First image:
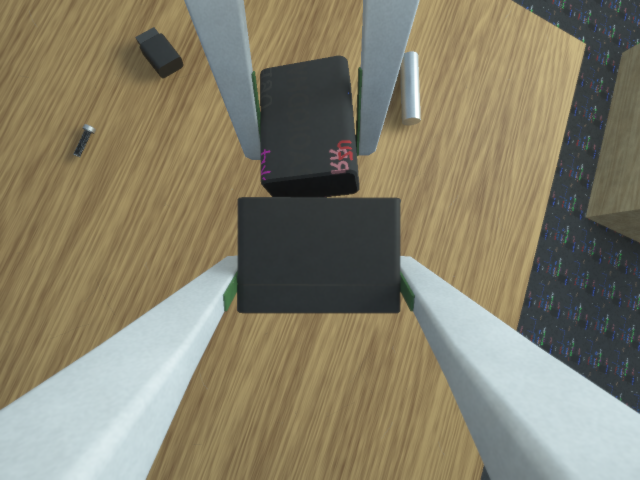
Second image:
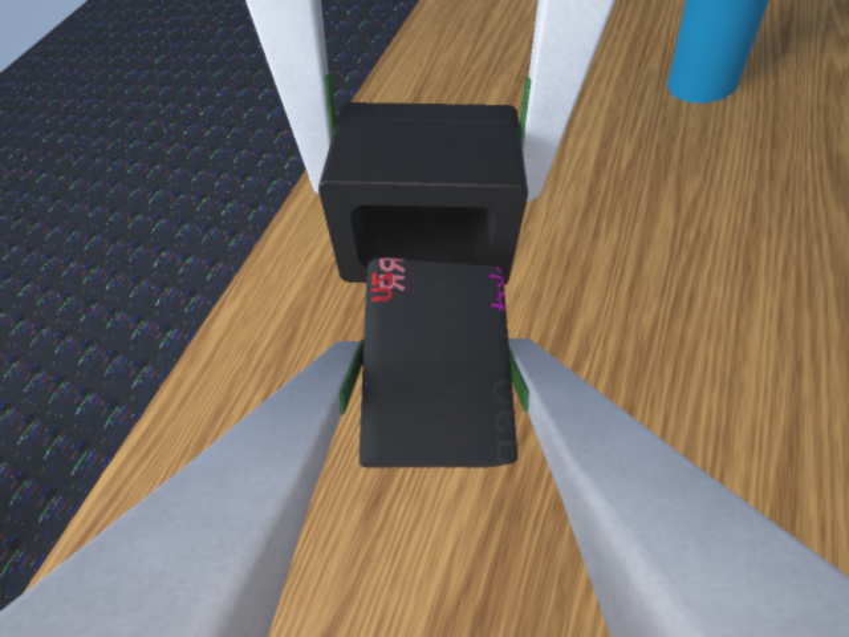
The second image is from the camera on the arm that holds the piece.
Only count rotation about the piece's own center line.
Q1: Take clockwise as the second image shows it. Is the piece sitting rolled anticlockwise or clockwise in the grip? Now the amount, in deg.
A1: clockwise, 11 degrees
